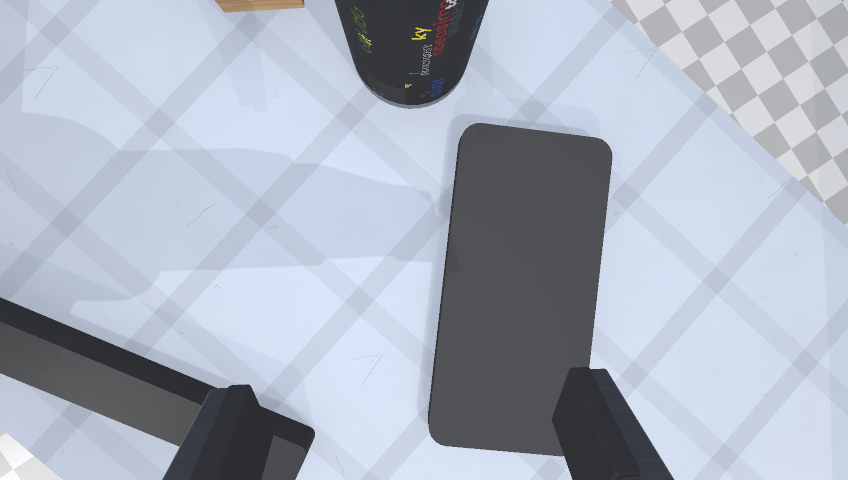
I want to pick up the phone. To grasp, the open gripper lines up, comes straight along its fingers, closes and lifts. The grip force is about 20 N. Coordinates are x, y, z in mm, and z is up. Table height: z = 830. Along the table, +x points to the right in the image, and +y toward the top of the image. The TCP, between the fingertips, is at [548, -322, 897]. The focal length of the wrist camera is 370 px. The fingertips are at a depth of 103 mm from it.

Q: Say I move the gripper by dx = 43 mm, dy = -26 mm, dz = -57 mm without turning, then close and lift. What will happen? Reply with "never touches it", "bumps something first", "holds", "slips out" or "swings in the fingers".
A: holds
